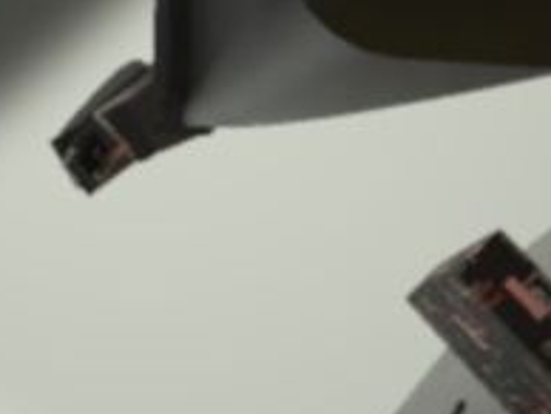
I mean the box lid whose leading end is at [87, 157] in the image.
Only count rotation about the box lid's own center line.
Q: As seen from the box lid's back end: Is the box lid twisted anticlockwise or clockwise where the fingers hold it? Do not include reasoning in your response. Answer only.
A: Clockwise

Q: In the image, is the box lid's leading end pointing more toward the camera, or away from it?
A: Toward

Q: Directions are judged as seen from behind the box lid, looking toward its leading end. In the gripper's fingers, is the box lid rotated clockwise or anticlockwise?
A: Clockwise

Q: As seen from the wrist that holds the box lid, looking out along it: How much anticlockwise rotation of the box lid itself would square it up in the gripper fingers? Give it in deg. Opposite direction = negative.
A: 21

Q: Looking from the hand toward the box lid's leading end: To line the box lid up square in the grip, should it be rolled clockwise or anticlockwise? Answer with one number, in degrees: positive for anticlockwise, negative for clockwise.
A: 21
